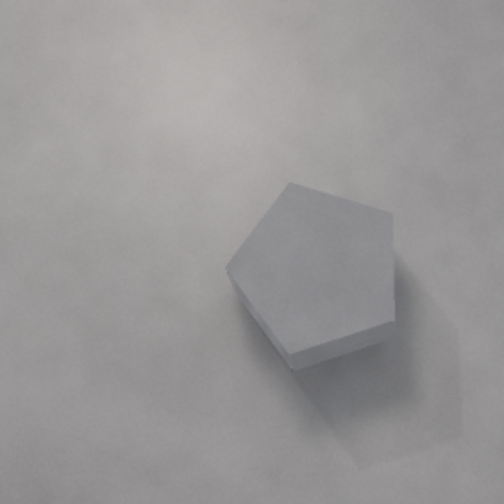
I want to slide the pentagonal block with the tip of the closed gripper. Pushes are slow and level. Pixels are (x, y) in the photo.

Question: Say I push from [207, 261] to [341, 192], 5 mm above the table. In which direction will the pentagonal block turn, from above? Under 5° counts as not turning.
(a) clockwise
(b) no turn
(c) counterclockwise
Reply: a
